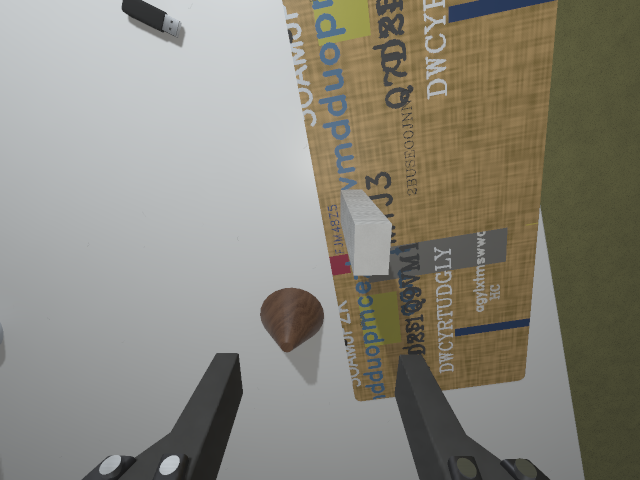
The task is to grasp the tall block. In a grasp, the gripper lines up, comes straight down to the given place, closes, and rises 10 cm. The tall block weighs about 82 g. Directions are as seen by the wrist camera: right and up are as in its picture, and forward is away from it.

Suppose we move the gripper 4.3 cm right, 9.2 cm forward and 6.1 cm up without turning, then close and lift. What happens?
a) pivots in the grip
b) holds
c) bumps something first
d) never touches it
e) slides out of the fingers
b

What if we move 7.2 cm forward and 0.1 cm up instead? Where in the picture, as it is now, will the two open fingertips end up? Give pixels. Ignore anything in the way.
(271, 320) and (367, 321)

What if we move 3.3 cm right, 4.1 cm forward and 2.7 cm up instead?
(320, 291) and (435, 292)
